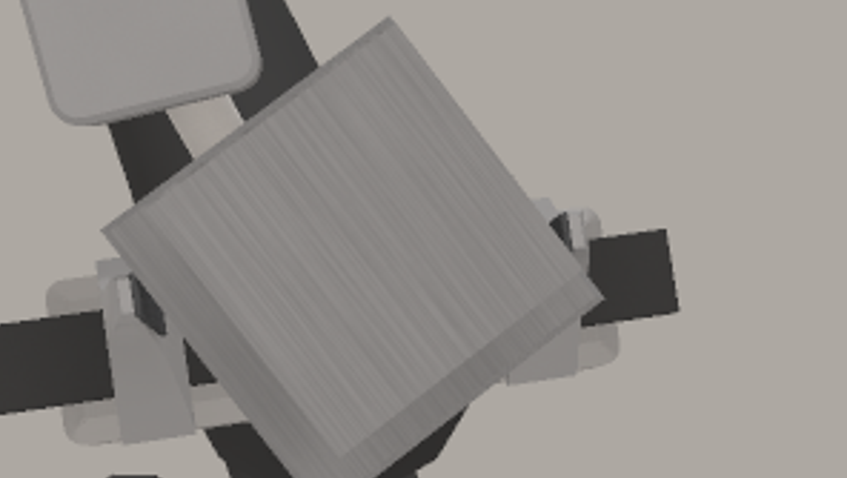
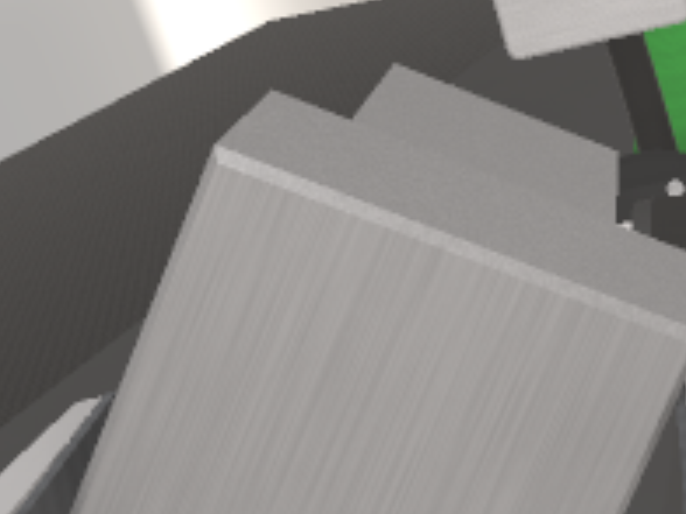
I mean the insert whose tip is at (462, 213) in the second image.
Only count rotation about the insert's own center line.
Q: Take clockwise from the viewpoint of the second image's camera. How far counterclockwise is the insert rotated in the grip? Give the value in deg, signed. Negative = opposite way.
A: -29

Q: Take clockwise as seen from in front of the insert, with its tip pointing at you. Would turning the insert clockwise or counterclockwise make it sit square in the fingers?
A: clockwise

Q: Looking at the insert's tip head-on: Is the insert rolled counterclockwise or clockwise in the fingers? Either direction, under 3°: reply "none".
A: counterclockwise
